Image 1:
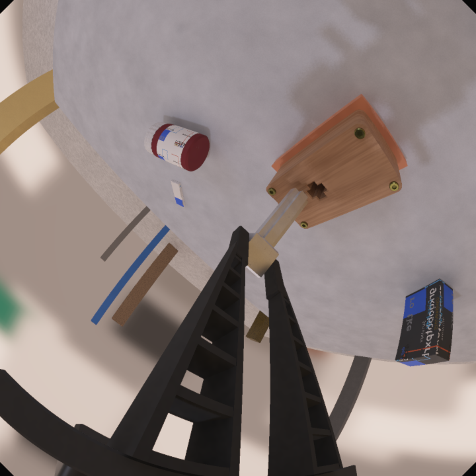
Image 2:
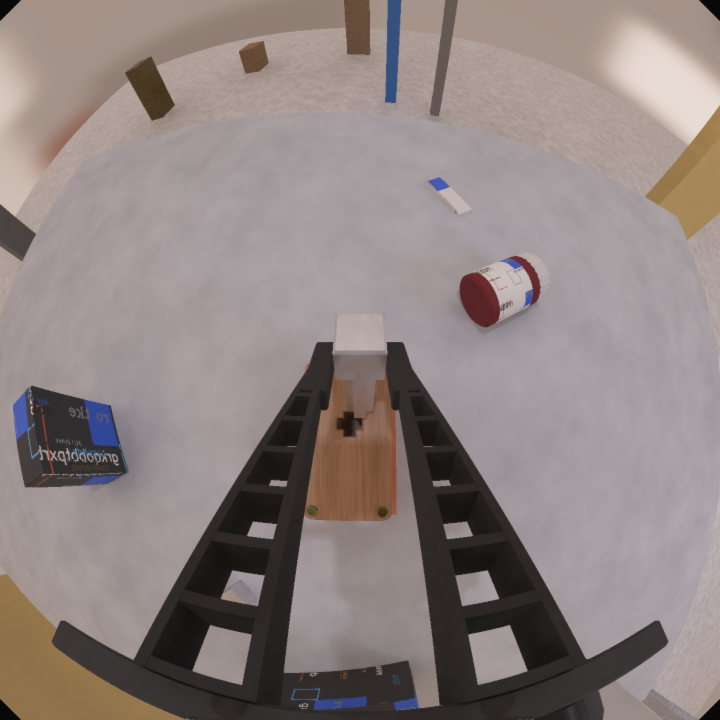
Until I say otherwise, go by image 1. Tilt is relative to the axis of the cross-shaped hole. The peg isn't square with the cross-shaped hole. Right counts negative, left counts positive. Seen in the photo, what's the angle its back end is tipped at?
11.0°
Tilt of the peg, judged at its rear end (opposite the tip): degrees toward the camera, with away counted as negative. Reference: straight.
-16.4°
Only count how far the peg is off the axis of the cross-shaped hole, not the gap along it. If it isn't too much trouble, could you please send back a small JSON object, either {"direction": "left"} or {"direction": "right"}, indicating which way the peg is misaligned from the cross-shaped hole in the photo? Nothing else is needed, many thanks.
{"direction": "left"}
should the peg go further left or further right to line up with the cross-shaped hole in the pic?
further right
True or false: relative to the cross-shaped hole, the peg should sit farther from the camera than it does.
False
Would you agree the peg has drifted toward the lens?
No
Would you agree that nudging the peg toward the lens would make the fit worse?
No
